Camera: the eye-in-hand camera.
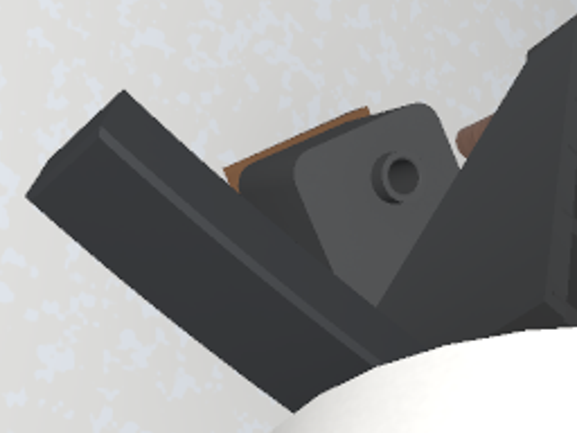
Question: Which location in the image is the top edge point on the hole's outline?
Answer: x=401, y=159

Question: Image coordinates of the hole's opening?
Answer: x=404, y=176

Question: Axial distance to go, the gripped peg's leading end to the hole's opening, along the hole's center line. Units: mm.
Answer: 9.2 mm

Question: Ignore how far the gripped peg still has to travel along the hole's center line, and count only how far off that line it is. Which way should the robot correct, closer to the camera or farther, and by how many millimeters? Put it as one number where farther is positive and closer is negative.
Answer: -9.2 mm

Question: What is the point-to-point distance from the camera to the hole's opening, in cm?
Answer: 20.7 cm

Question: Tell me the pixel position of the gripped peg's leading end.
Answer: x=469, y=143

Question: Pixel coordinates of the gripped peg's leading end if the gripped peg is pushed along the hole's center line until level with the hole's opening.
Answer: x=441, y=149

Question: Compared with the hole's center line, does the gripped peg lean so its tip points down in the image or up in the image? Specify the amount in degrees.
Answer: Unclear from this view: somewhere between 17 deg up and 14 deg down. A closer look or another angle would help.

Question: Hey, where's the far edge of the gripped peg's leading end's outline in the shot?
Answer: x=482, y=141

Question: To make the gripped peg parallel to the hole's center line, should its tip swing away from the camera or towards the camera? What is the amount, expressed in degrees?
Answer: Unclear from this view: probably between 23 deg towards and 8 deg away. A closer look or another angle would help.
